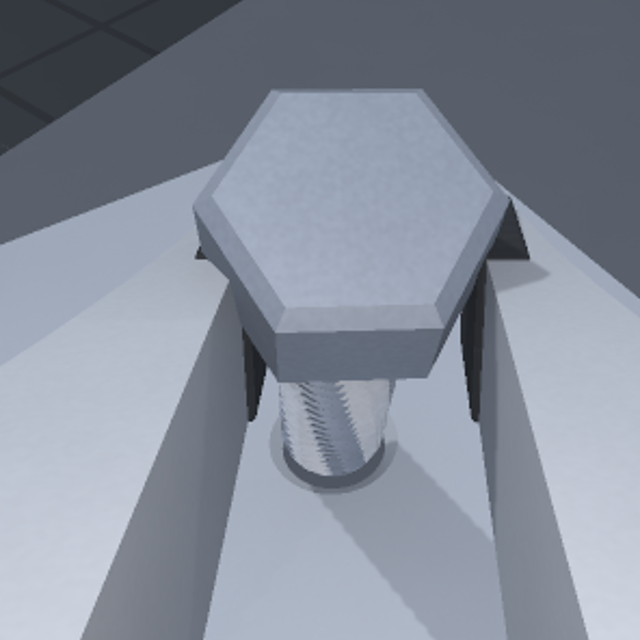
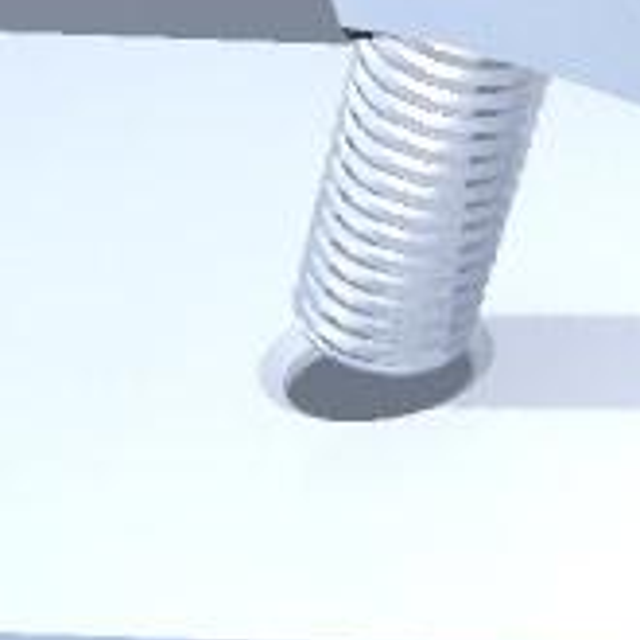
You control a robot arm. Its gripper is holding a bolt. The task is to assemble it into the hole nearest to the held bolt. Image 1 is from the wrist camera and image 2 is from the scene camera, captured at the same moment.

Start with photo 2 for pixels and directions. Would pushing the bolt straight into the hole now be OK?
No. Tilt the bolt's upper end 16° to the left and 14° away from the viewer, pivoting on its leading end. Shift the bolt 0.9 mm to the left and 1.2 mm away from the viewer. Then push it straight in.
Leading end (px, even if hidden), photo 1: (332, 428)
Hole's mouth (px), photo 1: (333, 439)
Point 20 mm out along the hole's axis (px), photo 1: (328, 356)
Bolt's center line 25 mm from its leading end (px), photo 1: (337, 374)
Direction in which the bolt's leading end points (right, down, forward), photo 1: [-0.08, 0.43, 0.90]
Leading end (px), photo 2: (382, 317)
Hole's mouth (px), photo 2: (377, 358)
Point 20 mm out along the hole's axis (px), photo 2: (352, 160)
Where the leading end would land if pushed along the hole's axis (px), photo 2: (388, 364)
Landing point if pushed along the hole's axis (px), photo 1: (333, 447)
